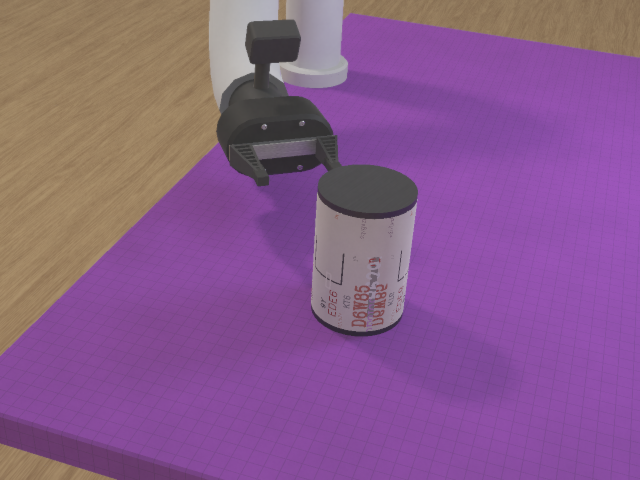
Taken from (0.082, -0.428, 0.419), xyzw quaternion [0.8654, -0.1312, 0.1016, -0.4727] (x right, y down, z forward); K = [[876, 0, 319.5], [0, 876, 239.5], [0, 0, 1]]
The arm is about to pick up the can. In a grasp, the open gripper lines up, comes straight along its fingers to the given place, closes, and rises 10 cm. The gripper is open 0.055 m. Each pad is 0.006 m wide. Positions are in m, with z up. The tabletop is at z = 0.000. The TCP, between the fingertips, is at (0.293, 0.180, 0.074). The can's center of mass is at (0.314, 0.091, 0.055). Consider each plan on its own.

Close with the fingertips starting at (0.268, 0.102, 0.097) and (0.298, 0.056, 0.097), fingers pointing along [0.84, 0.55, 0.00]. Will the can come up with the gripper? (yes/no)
no

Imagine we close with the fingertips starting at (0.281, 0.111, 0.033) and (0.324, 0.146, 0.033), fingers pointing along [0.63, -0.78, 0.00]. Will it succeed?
No
